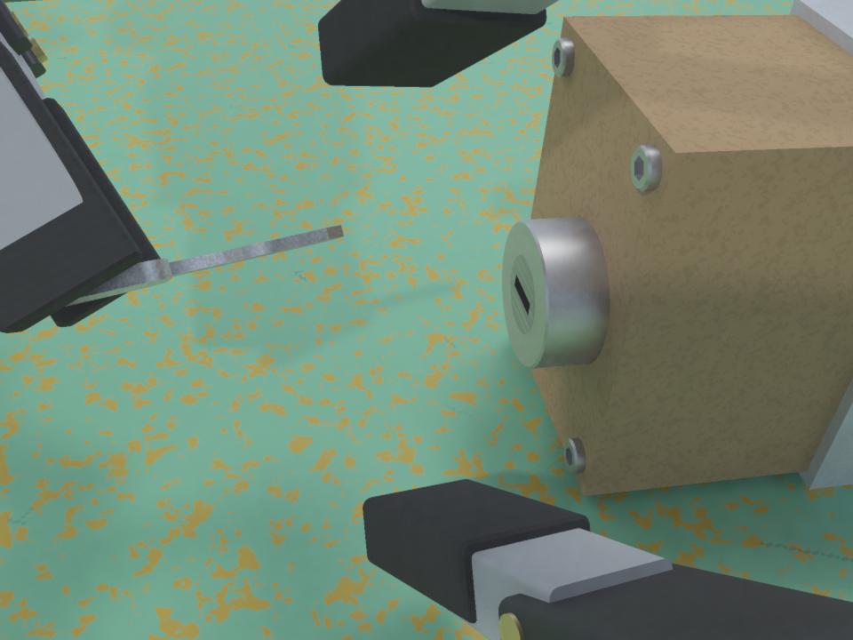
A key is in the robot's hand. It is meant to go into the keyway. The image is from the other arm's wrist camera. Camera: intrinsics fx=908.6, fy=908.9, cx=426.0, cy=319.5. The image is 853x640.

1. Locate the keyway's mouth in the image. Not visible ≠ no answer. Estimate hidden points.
(522, 294)
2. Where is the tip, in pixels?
(340, 231)
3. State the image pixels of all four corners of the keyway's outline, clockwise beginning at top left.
(516, 273), (530, 304), (528, 316), (514, 285)
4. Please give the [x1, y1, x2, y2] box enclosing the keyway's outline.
[514, 273, 530, 316]
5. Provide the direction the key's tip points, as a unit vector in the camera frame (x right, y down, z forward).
[0.91, -0.25, 0.32]
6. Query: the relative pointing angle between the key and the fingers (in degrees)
72
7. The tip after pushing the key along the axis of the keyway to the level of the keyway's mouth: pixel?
(531, 221)
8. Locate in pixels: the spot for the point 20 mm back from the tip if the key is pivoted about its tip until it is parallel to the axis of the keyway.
(217, 237)
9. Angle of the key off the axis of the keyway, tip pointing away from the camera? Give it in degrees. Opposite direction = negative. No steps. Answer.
9
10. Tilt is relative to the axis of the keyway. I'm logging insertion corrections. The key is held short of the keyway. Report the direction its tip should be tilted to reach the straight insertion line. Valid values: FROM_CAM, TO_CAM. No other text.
TO_CAM
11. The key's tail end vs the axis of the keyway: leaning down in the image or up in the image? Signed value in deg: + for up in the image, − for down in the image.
-10
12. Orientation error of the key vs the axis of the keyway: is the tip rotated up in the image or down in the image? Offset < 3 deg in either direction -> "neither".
Up
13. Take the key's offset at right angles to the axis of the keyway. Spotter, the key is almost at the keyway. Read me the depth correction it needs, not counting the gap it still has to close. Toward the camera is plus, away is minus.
-7.5 mm
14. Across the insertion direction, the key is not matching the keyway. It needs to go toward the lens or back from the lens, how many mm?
Back from the lens, 7.5 mm.
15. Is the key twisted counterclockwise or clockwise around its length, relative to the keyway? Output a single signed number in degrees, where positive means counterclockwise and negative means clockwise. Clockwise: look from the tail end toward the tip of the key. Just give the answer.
38
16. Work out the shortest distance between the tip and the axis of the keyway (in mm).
14.9
